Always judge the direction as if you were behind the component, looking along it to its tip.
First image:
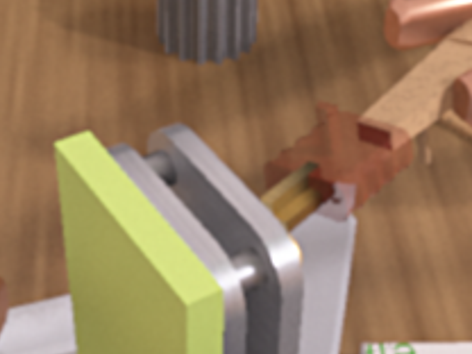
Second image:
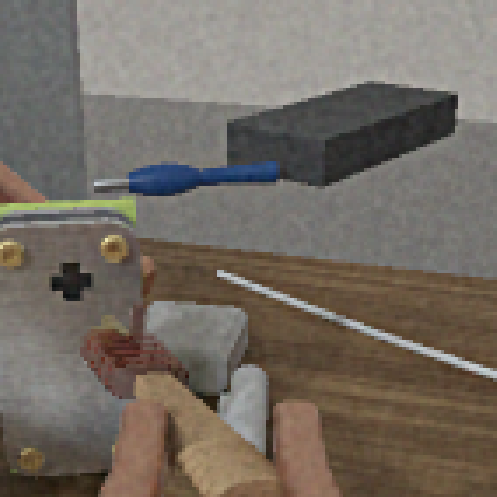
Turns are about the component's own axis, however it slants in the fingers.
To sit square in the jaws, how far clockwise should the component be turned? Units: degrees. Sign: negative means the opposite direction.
-12

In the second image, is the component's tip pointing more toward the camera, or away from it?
away
